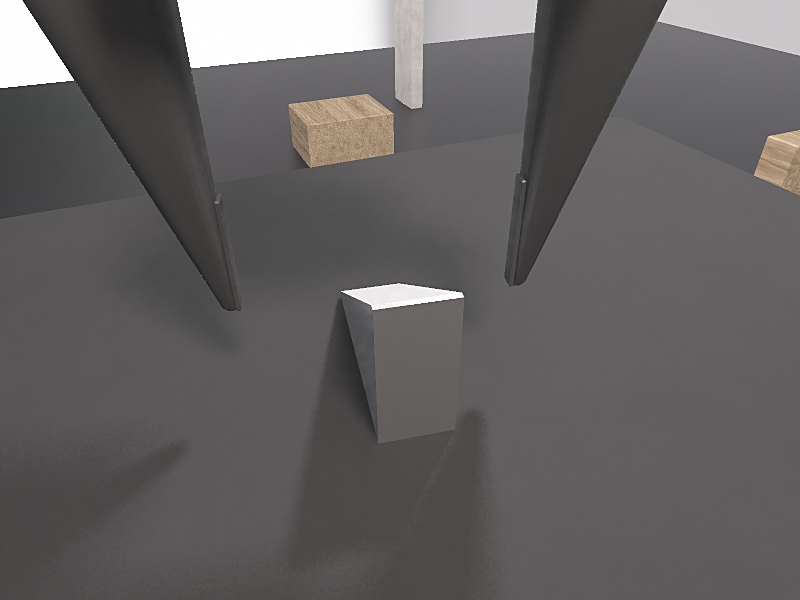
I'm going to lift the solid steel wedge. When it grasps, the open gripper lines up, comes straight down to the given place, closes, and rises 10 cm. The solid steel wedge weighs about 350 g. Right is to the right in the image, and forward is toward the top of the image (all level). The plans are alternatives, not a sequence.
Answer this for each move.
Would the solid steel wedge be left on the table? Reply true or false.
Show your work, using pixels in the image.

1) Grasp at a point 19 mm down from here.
Open fingertips: [252, 356] and [500, 331]
Their height above the table: 14 mm
Way in: clear.
The fingers overlap it by 21 mm from their tips.
Width at the pads: 22 mm
Once gripped, the pads press on it head-on.
Weight: about 350 g
Center of mass: [396, 337], 1 mm horizontally from the middle of where it's gripped
The pads can hold that.
Answer: false

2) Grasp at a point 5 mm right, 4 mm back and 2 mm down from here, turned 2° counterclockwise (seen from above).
Open fingertips: [257, 323] and [522, 294]
Their height above the table: 30 mm
Way in: clear.
The fingers overlap it by 7 mm from their tips.
Width at the pads: 22 mm
Once gripped, the pads press on it head-on.
Weight: about 350 g
Center of mass: [396, 337], 4 mm horizontally from the middle of where it's gripped
The pads can hold that.
Answer: false

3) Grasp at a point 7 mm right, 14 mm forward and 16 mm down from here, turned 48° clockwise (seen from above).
Open fingertips: [318, 268] and [502, 359]
Their height above the table: 16 mm
Way in: clear.
The fingers overlap it by 16 mm from their tips.
They meet a corner or a slope.
That's too steep for friction to hold.
Answer: true
